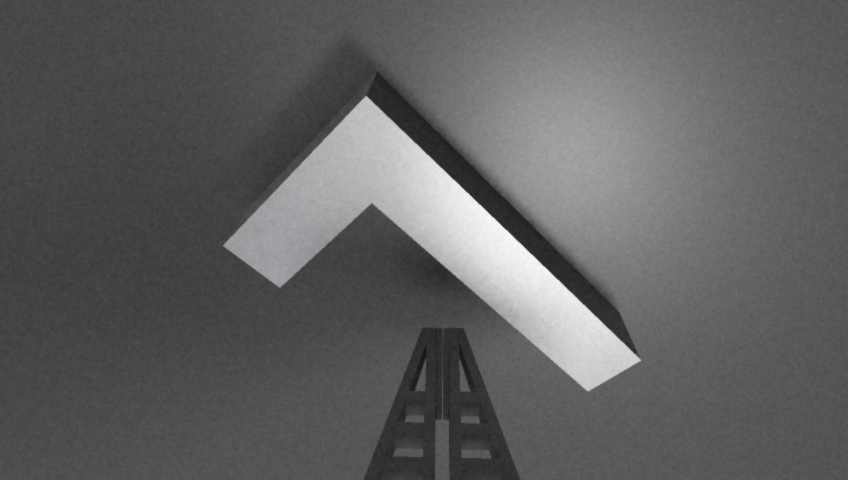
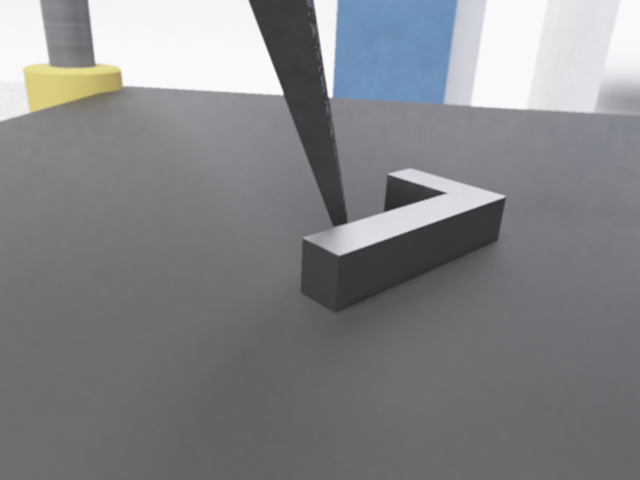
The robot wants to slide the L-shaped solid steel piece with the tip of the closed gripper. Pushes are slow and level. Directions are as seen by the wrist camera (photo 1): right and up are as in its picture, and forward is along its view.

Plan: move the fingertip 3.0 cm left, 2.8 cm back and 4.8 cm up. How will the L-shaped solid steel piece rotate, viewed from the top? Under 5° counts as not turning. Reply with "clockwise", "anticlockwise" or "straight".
clockwise

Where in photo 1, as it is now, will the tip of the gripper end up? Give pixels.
(300, 118)

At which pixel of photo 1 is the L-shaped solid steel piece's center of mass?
(444, 234)
